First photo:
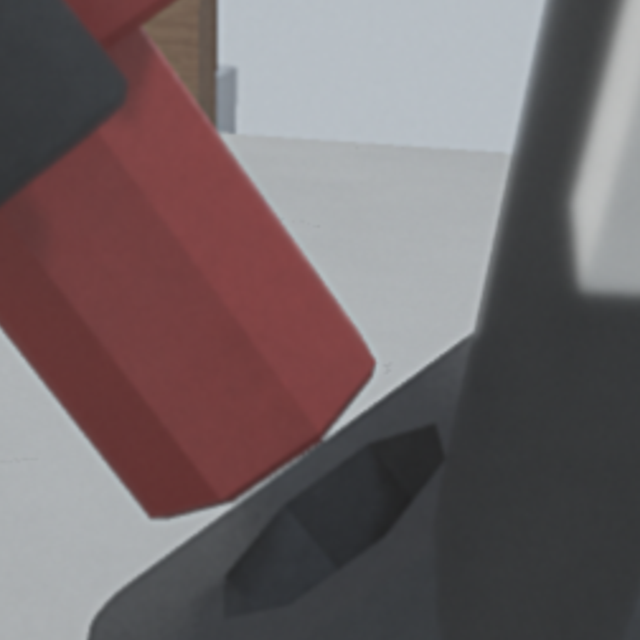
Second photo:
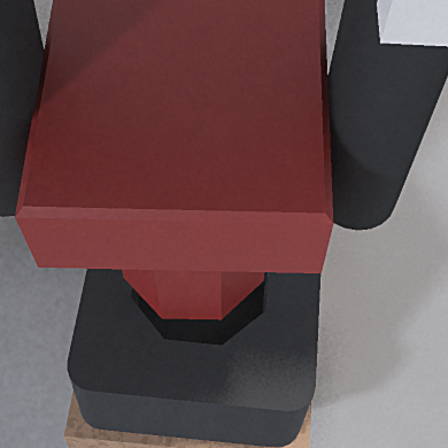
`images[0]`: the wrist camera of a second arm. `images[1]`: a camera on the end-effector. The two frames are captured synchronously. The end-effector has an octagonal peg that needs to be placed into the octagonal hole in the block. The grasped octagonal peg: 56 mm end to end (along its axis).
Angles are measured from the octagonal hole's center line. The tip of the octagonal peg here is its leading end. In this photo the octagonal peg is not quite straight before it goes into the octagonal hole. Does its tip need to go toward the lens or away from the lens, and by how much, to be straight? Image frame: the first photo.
Toward the lens, 2°
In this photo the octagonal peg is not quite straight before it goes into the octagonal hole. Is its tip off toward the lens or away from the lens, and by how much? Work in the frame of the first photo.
Away from the lens, 2°
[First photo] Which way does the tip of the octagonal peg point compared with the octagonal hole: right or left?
Left
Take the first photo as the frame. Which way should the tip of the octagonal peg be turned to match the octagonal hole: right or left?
Right
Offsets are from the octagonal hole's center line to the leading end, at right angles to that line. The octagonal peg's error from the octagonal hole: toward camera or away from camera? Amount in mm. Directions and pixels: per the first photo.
Toward camera, 1.3 mm.
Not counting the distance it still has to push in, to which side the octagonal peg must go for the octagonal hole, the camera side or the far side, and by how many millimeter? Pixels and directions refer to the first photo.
To the far side, 1.3 mm.
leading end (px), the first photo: (265, 434)
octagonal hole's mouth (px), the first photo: (331, 519)
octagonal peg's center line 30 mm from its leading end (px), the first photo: (70, 173)
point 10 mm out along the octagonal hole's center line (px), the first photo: (266, 440)
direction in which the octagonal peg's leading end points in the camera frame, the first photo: [0.56, 0.77, 0.31]
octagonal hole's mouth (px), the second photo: (201, 277)
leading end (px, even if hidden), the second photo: (195, 254)
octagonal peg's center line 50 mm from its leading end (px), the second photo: (185, 109)
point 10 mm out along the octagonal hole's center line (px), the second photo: (202, 255)
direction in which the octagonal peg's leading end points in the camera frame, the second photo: [-0.04, 0.54, 0.84]
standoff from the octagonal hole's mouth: 11.0 mm
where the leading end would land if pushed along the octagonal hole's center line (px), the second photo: (194, 279)
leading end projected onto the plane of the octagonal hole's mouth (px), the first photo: (336, 520)
